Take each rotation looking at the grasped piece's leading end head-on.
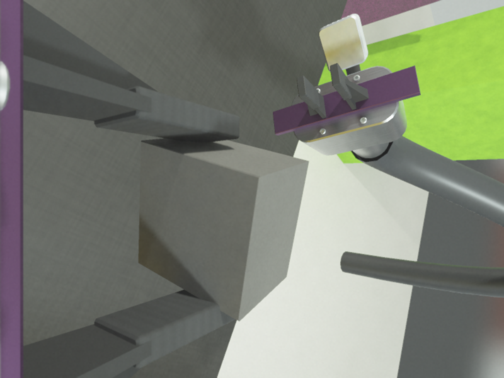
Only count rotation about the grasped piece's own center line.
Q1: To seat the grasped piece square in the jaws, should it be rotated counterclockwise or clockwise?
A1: clockwise
